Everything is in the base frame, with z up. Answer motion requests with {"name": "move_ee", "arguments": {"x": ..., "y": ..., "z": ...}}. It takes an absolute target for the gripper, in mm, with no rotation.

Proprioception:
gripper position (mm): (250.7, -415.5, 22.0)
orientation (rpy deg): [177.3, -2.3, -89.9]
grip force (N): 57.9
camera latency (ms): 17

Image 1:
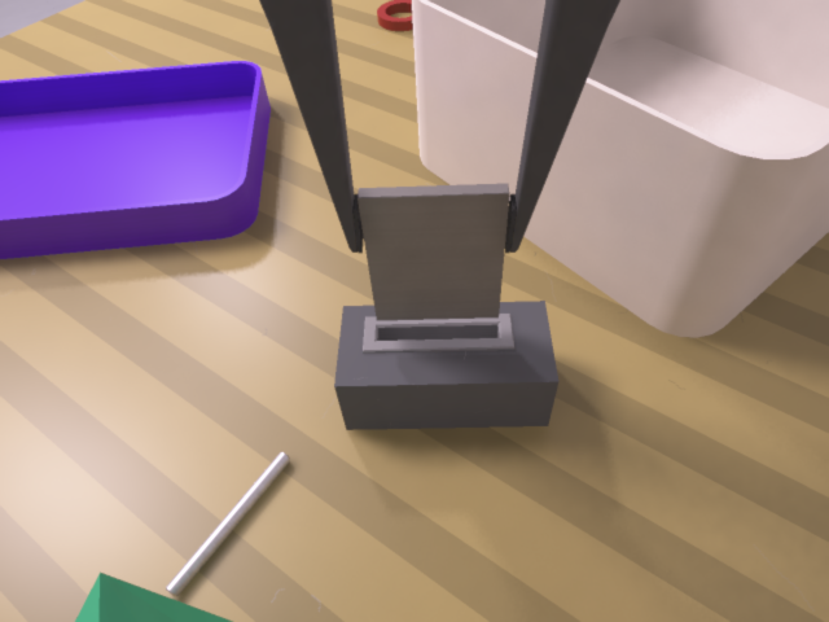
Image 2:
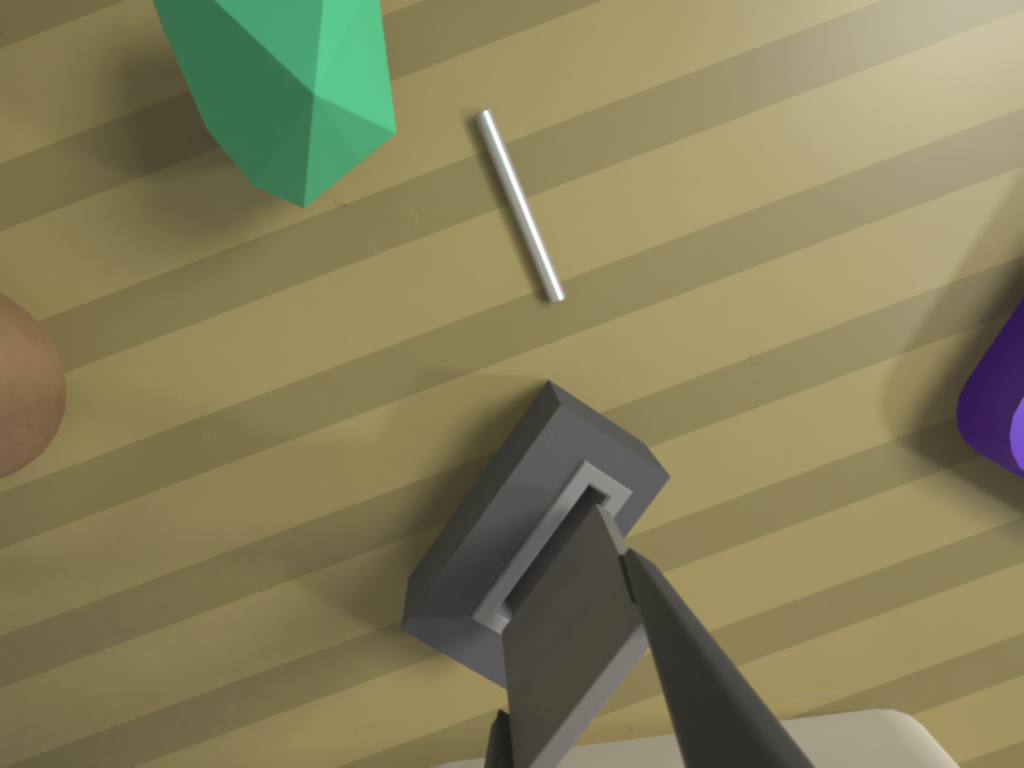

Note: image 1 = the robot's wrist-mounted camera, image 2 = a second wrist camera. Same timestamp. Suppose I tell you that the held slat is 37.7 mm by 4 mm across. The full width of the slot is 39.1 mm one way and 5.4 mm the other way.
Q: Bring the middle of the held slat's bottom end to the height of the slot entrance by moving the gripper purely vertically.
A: {"name": "move_ee", "arguments": {"x": 250.7, "y": -415.5, "z": 13.8}}

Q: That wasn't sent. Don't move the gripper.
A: {"name": "move_ee", "arguments": {"x": 250.7, "y": -415.5, "z": 22.0}}
